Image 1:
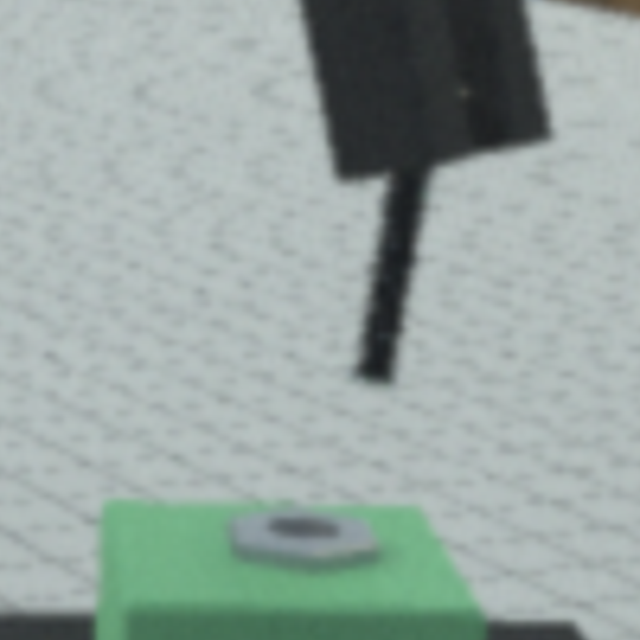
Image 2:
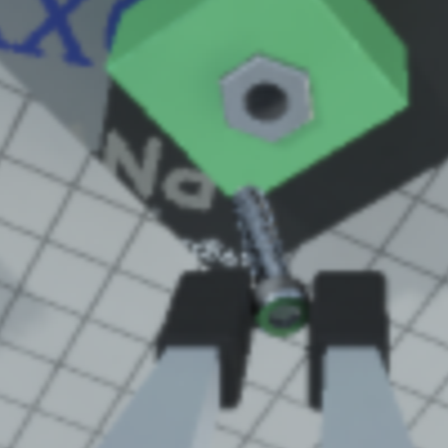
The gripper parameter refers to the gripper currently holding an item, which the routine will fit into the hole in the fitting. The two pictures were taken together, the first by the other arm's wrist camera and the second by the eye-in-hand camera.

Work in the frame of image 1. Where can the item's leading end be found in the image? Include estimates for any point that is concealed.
[372, 383]
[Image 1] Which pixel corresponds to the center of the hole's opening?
[303, 528]
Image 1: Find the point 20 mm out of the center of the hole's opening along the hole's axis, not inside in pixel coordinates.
[319, 261]
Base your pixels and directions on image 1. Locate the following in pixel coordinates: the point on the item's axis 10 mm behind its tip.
[397, 245]
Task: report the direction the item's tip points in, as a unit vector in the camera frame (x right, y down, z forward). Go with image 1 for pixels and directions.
[-0.17, 0.97, 0.19]
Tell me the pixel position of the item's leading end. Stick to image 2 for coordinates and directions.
[247, 198]
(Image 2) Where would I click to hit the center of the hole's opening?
[266, 102]
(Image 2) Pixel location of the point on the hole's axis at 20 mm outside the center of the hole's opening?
[255, 196]
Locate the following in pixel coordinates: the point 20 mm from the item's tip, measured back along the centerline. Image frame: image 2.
[281, 306]
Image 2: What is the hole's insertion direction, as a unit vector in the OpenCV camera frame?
[0.00, -0.57, 0.82]
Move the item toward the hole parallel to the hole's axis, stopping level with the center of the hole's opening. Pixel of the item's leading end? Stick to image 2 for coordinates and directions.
[254, 141]
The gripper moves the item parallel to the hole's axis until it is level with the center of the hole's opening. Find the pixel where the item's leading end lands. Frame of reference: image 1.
[361, 547]
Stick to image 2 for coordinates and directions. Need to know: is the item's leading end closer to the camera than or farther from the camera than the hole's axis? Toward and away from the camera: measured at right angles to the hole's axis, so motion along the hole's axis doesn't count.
Farther
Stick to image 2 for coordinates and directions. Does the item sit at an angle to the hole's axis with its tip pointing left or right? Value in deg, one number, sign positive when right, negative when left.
-13.8
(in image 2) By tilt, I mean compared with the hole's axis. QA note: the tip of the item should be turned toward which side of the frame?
Right
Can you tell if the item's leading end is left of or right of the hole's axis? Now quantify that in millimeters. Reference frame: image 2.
Left, 1 mm
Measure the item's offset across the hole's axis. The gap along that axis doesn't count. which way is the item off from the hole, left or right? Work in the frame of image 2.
left
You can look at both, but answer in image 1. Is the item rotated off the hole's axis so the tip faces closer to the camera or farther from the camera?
Closer
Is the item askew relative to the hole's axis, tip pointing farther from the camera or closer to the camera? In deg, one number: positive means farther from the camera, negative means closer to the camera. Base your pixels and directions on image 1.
-12.2
